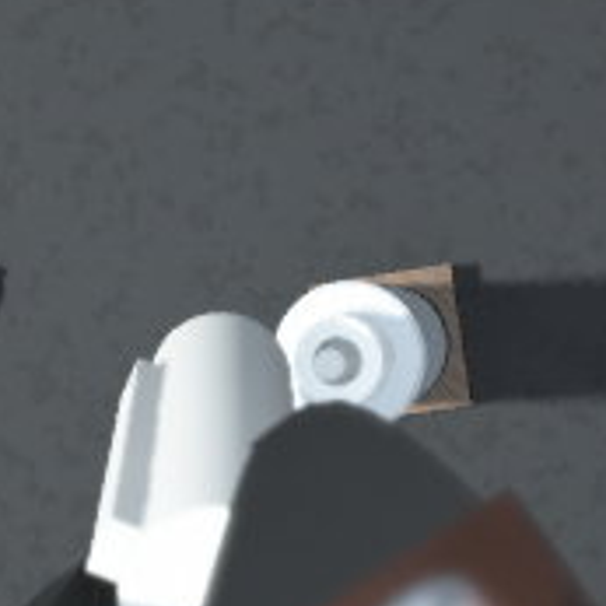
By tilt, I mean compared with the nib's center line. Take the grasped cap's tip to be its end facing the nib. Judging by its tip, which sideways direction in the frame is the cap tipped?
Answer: Left
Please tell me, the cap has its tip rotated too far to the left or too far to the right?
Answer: Too far to the left.
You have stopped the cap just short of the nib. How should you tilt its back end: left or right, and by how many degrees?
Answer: Left, 9.4°
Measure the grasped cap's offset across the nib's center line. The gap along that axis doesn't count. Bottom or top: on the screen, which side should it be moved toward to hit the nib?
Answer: top
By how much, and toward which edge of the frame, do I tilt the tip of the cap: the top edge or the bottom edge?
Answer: 14.6° toward the bottom edge
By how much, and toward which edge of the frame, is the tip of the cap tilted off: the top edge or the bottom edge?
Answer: 14.6° toward the top edge
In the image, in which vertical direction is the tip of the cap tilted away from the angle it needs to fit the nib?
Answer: Up
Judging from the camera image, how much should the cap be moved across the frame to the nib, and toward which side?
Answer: 11 mm toward the right
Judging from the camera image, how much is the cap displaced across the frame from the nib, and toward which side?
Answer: 11 mm toward the left
